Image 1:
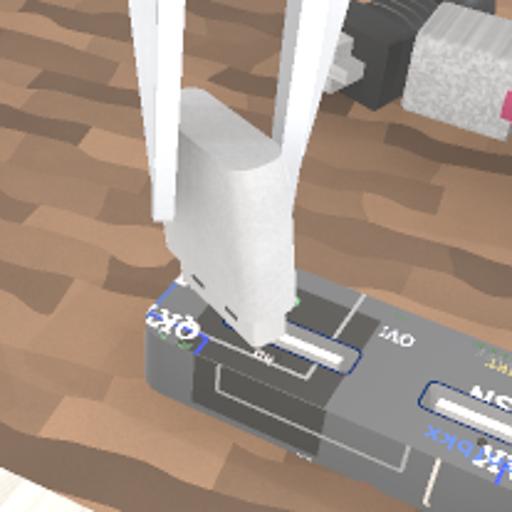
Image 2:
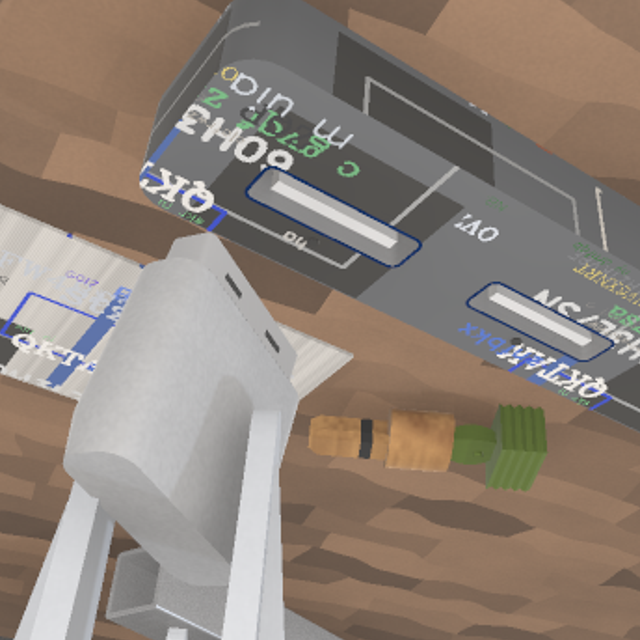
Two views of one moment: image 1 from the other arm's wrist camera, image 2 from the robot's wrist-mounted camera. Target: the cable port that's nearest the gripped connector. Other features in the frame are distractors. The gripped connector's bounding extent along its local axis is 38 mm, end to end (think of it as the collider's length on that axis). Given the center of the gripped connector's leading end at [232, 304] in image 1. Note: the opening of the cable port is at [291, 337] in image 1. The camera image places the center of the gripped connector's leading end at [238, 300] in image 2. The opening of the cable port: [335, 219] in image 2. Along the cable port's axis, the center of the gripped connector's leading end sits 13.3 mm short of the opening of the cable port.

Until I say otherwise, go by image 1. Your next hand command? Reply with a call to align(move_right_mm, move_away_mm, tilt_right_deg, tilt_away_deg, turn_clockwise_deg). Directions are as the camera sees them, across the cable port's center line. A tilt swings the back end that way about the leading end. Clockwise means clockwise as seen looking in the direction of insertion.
align(12.5, 7.1, 9, -3, -30)

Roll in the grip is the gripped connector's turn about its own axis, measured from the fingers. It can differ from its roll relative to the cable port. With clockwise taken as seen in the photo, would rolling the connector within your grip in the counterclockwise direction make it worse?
Yes

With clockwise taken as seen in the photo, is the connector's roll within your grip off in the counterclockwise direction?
Yes
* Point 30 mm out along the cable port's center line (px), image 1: [309, 220]
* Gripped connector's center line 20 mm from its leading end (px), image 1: [223, 217]
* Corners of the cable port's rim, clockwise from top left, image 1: [239, 302], [361, 352], [346, 374], [222, 323]
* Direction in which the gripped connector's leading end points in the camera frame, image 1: [0.09, 0.72, 0.69]
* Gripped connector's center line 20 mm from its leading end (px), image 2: [198, 407]
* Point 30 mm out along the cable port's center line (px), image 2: [321, 383]
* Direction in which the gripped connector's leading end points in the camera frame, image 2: [0.18, -0.70, 0.69]
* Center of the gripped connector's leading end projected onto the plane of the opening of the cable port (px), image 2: [249, 233]
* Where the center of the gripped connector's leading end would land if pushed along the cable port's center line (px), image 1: [227, 354]

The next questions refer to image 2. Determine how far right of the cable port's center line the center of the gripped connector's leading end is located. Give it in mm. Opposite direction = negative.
-13.1

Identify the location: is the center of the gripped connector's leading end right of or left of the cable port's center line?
Left
